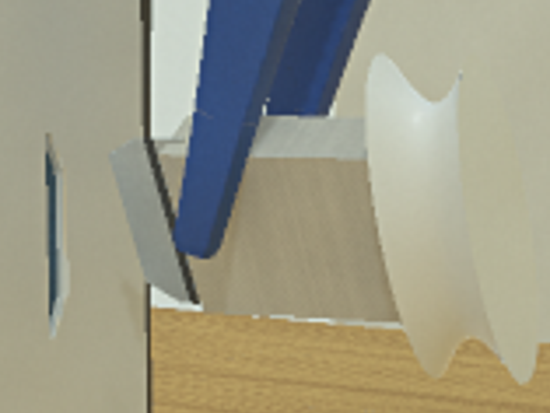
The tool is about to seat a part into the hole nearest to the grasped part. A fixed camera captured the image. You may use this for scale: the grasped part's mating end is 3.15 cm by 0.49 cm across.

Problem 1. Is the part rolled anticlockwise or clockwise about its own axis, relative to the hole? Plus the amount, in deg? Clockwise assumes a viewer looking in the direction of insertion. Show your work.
Across its tip, its midline runs from (113, 150) to (150, 274)
Matched to the hole, that would run from (131, 138) to (133, 286)
So it's rolled about 29° anticlockwise
=> Anticlockwise, 29°
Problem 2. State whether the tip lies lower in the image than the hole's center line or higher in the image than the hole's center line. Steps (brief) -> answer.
Tip at (132, 213), hole at (57, 234)
Gap along the axis ≈ 13.8 mm
Pushed straight in, it lands at (57, 211)
Its miss has a component of 23.3 px toward the top of the picture
Scale that way ≈ 6.15 px/mm
Offset = 23.3 / 6.15 = 3.8 mm
=> Higher
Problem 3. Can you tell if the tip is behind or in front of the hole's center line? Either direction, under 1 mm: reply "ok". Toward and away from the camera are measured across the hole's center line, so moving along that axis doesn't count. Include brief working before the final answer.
Tip at (132, 213), hole at (57, 234)
Gap along the axis ≈ 13.8 mm
Pushed straight in, it lands at (57, 211)
Its miss has a component of 0.3 px toward the viewer
Scale that way ≈ 2.9 px/mm
Offset = 0.3 / 2.9 = 0.1 mm
=> ok
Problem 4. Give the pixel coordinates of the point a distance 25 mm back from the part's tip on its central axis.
(271, 217)
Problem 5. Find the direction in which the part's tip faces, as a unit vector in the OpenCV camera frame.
[-0.87, -0.10, 0.48]
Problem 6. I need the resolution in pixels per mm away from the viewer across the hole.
2.9
